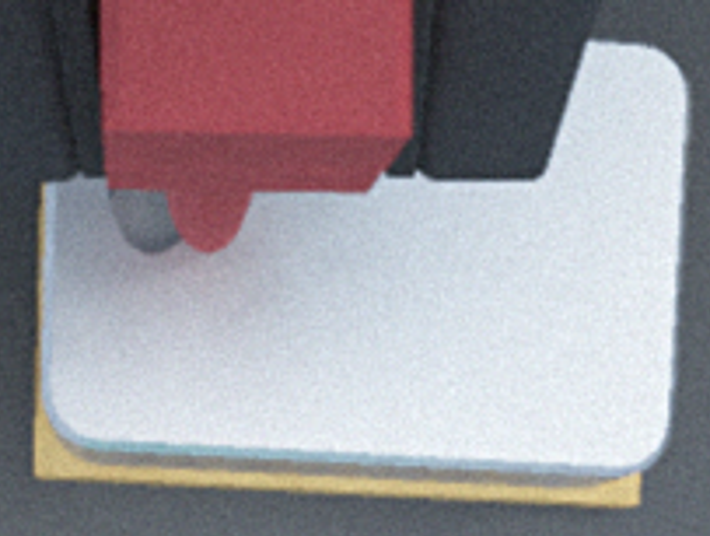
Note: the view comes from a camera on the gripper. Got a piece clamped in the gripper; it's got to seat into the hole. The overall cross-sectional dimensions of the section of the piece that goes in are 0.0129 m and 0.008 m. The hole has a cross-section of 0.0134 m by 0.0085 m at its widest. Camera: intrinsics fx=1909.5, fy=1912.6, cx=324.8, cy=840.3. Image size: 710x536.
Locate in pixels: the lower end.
(207, 182)

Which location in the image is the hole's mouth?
(153, 182)

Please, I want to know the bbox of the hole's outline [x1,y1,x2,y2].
[108, 109, 198, 254]

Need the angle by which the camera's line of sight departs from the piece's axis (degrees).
10

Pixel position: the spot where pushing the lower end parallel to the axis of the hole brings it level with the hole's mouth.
(206, 186)

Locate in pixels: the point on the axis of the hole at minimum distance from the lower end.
(153, 178)

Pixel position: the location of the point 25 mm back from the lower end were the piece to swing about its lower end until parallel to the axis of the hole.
(220, 109)

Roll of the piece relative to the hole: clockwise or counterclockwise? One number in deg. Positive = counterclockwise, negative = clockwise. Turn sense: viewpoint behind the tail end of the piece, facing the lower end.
3

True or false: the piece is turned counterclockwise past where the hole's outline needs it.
True

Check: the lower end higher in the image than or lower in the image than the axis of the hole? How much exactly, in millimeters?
0 mm

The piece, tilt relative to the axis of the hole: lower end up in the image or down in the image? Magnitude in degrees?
4° up

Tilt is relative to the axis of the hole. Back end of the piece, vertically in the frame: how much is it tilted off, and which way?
4°, down

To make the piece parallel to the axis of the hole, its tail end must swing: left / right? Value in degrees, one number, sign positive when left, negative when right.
0
